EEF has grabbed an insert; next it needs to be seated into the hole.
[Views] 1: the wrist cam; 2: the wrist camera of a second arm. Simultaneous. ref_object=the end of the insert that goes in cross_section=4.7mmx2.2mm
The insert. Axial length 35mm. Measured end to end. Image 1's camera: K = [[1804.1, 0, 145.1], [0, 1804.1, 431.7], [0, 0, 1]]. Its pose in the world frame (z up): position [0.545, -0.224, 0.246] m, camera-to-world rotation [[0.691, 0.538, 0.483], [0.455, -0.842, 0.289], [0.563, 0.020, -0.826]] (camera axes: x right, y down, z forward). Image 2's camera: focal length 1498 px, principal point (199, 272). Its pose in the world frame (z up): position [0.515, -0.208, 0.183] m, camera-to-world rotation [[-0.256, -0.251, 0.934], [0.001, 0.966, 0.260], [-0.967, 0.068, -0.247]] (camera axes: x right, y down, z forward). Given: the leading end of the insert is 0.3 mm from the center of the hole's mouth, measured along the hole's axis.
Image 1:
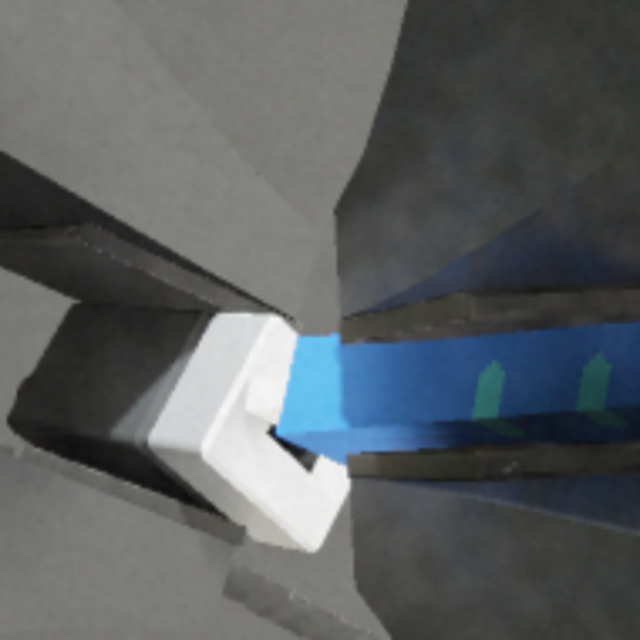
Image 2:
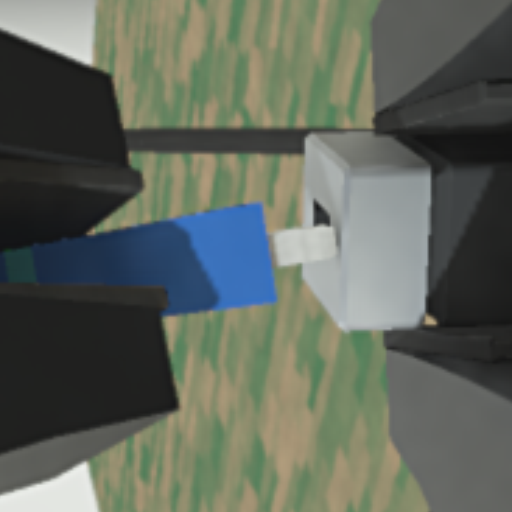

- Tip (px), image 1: (268, 406)
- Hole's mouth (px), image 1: (298, 436)
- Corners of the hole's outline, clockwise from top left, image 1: (285, 399), (327, 439), (310, 473), (267, 433)
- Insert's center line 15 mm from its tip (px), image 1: (440, 394)
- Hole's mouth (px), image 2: (321, 227)
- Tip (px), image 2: (328, 240)
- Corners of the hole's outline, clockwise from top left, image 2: (314, 200), (329, 216), (328, 256), (313, 238)
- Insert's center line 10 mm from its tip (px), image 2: (186, 263)
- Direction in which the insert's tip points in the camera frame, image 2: [0.98, -0.16, 0.14]
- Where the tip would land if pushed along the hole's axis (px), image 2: (333, 240)
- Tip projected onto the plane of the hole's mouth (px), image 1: (264, 406)

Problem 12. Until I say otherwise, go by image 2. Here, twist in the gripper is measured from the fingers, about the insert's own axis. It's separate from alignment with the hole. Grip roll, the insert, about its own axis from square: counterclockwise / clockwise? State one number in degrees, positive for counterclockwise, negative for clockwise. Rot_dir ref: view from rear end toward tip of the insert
-21

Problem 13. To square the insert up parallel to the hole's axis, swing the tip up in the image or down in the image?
Down

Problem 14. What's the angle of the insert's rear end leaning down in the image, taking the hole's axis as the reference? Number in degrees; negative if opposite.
8

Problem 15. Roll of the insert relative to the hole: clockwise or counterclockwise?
Counterclockwise

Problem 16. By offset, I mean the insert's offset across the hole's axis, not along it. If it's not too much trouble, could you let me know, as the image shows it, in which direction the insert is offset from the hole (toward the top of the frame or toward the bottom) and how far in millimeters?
Toward the bottom of the frame, 1 mm

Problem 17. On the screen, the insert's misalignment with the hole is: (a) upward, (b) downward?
(b) downward

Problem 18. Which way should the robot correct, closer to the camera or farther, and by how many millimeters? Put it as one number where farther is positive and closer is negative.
+4 mm

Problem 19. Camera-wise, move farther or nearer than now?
Farther

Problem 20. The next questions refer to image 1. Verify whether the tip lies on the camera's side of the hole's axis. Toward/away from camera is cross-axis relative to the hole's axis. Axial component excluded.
Yes

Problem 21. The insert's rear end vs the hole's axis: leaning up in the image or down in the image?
Up

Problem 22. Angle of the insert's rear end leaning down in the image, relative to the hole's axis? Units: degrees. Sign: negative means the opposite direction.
-8
